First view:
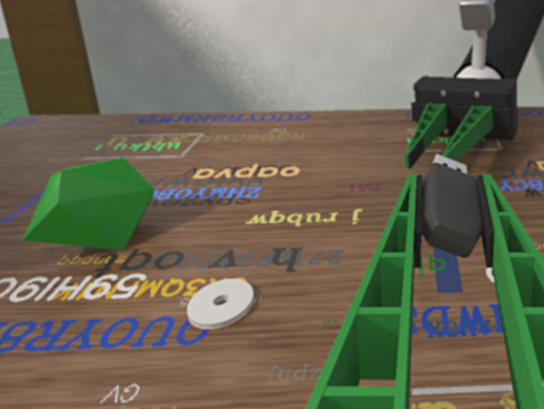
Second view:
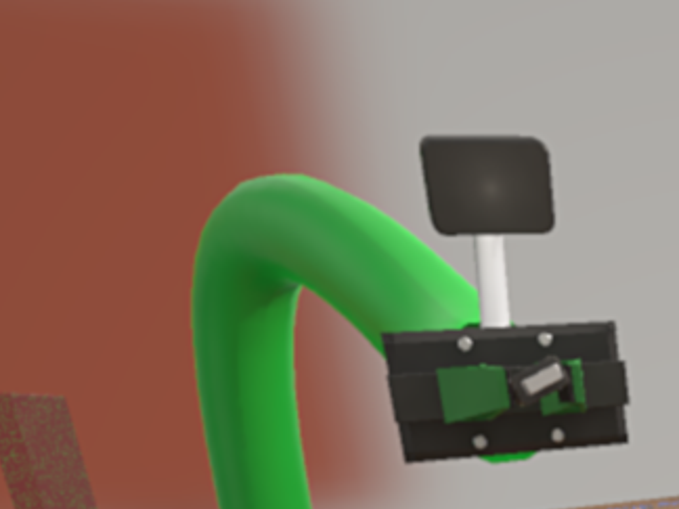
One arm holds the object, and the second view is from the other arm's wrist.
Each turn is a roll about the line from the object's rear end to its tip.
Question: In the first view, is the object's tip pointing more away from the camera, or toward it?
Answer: Away
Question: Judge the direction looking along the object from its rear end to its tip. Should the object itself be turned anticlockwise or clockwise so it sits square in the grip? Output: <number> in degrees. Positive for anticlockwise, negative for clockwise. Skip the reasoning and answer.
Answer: 22
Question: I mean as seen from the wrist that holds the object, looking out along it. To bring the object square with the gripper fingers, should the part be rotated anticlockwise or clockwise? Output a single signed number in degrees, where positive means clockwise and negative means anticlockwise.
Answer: -22
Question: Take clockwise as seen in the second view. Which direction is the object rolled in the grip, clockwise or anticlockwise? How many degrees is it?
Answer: Anticlockwise, 22°
